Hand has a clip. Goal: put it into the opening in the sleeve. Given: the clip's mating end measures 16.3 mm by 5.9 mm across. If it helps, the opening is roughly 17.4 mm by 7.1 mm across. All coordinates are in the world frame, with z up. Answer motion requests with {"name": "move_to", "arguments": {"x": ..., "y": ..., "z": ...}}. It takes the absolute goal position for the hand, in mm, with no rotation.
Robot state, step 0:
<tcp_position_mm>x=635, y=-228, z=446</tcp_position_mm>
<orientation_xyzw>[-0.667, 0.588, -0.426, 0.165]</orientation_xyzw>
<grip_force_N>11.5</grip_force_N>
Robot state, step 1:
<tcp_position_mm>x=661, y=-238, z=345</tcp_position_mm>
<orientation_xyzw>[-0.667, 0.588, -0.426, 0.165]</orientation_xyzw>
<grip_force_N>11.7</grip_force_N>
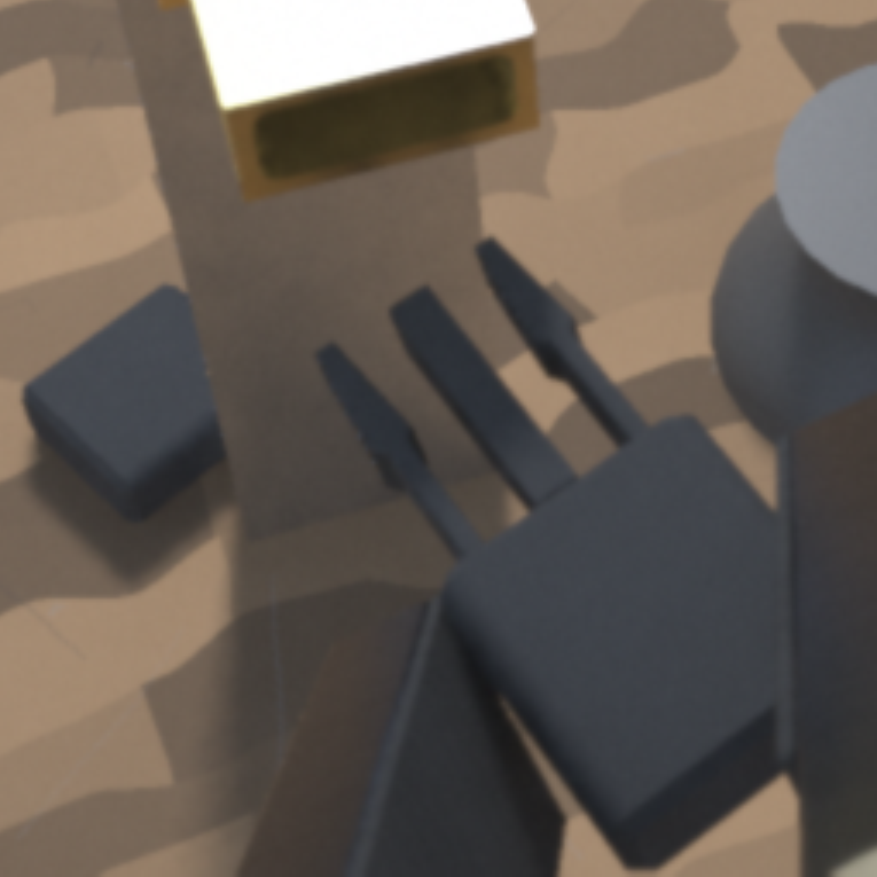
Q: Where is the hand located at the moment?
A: x=661, y=-238, z=345
